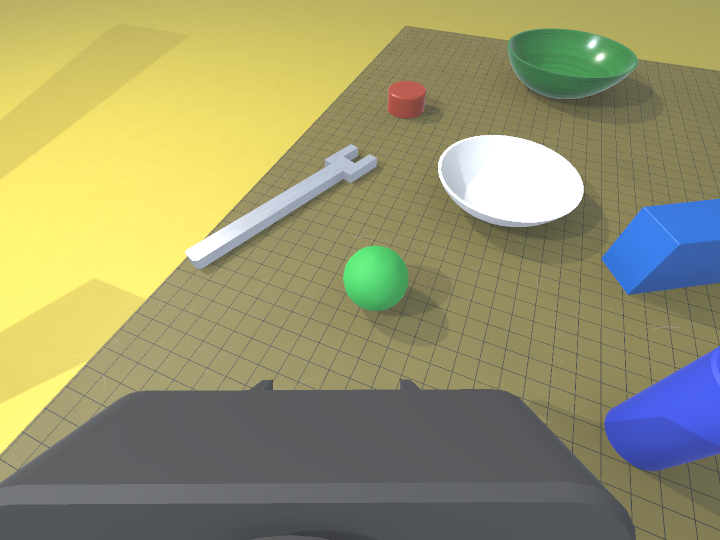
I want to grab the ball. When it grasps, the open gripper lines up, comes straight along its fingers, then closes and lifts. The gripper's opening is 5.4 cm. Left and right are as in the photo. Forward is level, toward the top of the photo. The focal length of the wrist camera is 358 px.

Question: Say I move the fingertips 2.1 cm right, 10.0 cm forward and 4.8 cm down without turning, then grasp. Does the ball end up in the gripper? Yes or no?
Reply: Yes

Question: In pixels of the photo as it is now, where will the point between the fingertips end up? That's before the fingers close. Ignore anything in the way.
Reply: [375, 271]

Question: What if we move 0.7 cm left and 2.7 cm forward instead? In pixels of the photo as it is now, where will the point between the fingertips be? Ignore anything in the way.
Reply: [323, 329]

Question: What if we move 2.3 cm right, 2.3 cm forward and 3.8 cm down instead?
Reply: [383, 370]

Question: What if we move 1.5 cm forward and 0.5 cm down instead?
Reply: [338, 357]

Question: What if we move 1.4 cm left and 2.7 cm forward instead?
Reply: [309, 328]
